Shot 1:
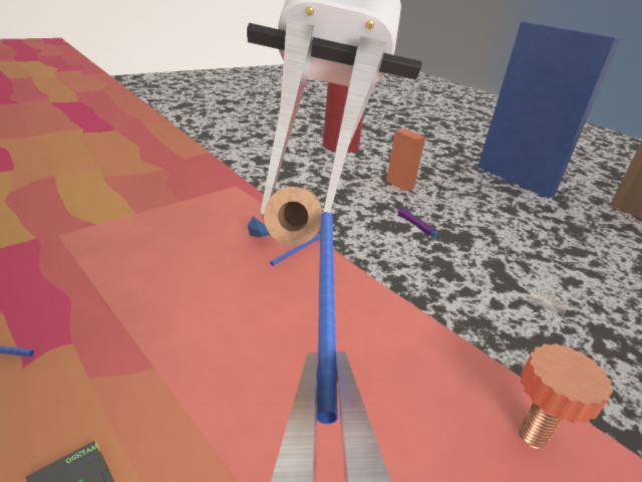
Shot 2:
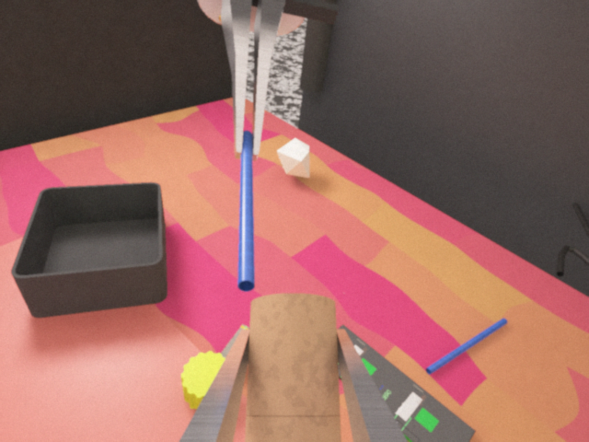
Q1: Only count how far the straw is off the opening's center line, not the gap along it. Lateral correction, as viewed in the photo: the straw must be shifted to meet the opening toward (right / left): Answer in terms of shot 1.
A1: Left
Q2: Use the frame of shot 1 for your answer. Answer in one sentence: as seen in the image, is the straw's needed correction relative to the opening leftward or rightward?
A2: Its needed correction is leftward.
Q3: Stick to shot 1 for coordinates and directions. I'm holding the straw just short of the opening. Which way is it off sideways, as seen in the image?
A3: Right.
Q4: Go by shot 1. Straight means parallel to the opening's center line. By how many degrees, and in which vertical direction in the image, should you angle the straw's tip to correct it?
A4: 26° down
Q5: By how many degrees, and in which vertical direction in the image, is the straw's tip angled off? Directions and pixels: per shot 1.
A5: 26° up
